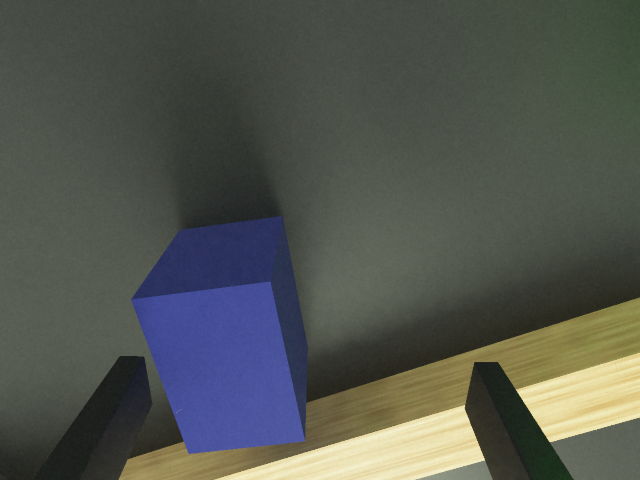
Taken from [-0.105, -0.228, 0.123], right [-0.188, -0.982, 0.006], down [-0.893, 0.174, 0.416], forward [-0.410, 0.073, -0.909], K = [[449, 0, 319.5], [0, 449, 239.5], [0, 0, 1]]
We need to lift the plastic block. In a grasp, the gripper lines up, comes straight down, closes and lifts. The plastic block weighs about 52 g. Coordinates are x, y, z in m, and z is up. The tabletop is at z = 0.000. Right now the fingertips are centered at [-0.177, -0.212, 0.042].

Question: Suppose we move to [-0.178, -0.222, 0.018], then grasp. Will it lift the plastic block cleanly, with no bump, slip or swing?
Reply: No
